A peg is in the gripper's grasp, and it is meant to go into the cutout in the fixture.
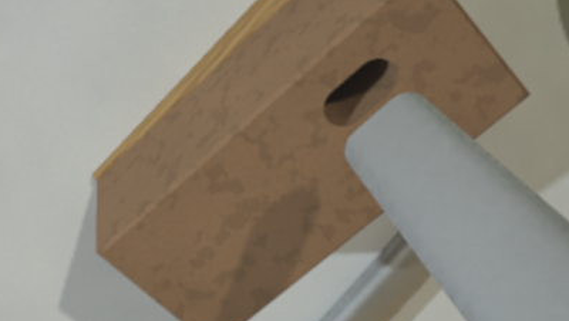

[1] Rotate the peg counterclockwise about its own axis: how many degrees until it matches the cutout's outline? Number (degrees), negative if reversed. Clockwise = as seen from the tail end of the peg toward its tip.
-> 0
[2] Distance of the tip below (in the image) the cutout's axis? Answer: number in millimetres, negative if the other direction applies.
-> -3
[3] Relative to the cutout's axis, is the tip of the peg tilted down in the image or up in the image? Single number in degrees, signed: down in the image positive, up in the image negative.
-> 2
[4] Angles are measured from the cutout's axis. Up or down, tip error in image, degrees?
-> Down 2°
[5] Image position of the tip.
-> [387, 132]
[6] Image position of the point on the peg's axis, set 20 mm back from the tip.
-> [441, 190]
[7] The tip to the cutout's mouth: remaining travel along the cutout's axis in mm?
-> 24 mm
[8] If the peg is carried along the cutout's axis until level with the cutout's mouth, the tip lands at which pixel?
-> [344, 77]
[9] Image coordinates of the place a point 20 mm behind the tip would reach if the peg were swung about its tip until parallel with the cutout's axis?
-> [437, 196]
